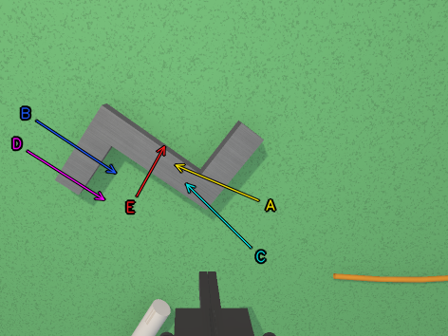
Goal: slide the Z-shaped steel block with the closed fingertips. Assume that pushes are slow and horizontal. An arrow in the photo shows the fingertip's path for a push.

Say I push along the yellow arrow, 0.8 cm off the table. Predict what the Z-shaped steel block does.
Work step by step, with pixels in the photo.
The push goes from [258, 200] to [175, 165].
In the photo, it goes mostly left.
The center of mass is at [157, 158].
The push's line passes through the center of mass.
Pushing left, through the center of mass, slides it with almost no turn.
Answer: It slides along with almost no turn.
